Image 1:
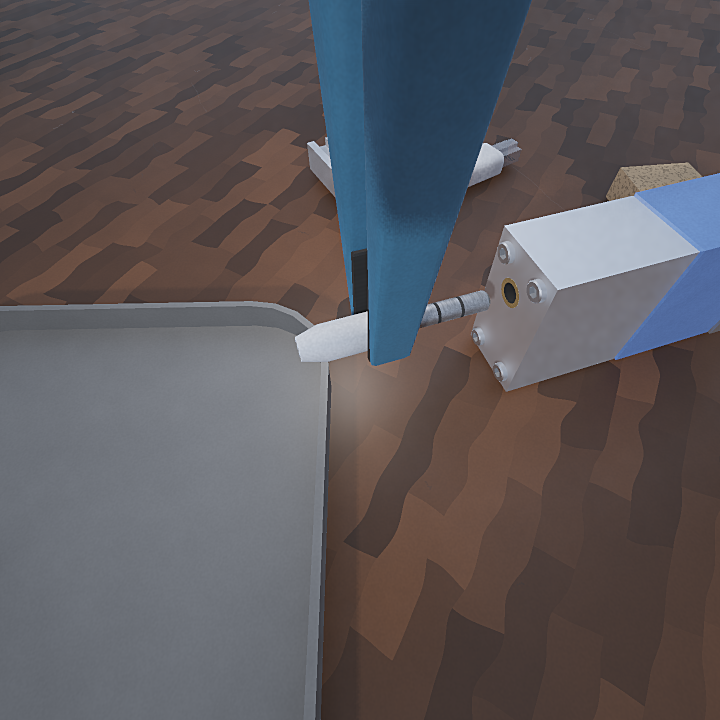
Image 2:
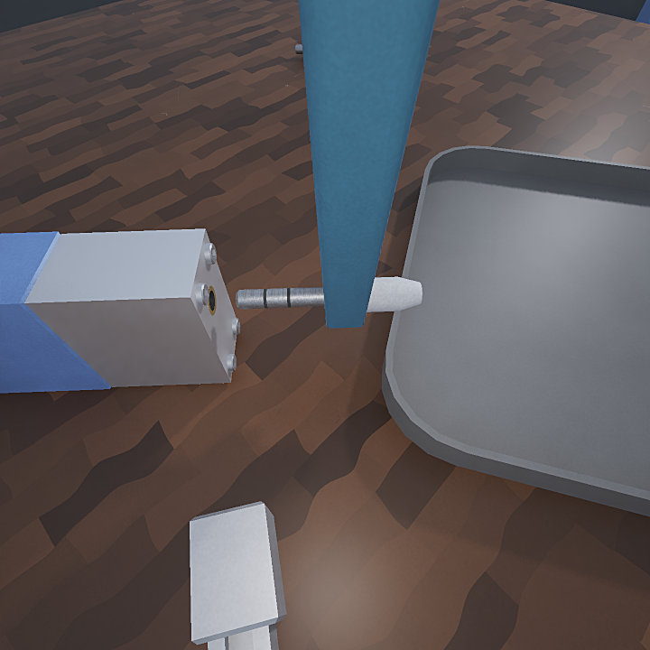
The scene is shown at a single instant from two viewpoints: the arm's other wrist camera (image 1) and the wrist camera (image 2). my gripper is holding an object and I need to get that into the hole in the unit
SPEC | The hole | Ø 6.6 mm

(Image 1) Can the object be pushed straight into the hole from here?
Yes. It's lined up and straight, so slide it straight in.
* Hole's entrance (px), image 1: (509, 293)
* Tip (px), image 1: (486, 299)
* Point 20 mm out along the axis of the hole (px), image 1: (450, 308)
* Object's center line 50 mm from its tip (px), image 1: (329, 341)
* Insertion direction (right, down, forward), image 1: [0.95, -0.26, 0.17]
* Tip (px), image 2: (237, 299)
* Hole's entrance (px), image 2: (211, 300)
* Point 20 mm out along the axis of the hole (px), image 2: (273, 298)
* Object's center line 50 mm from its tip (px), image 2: (390, 294)
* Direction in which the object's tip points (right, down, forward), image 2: [-1.00, 0.04, -0.01]
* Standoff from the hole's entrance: 8.1 mm
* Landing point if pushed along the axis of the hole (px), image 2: (212, 300)
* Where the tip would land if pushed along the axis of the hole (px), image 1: (510, 293)
